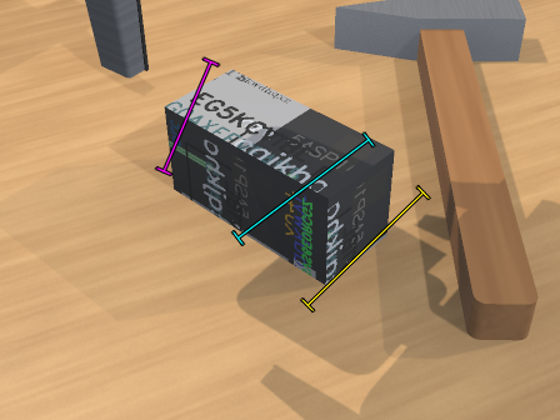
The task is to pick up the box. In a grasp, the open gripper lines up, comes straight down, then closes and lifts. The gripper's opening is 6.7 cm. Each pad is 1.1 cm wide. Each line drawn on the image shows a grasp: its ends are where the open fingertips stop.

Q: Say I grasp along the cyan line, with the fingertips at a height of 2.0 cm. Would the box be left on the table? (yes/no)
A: no
